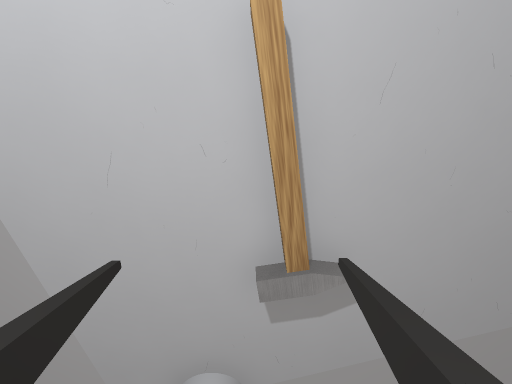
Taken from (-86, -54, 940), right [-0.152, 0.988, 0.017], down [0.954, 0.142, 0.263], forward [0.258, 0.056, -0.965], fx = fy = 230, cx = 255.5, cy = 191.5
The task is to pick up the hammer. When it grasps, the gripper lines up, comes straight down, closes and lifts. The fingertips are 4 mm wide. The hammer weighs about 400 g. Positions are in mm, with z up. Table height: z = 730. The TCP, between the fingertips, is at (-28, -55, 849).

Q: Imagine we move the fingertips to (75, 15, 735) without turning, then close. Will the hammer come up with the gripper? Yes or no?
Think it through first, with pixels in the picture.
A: Open fingertips: (248, 295) and (339, 294)
Their height above the table: 5 mm
Way in: clear.
Between the pads: nothing. They close 6 mm to the side of it.
Answer: No

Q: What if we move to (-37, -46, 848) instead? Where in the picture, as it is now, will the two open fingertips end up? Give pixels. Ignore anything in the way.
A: (144, 246) and (362, 244)

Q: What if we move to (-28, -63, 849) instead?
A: (104, 261) and (322, 259)
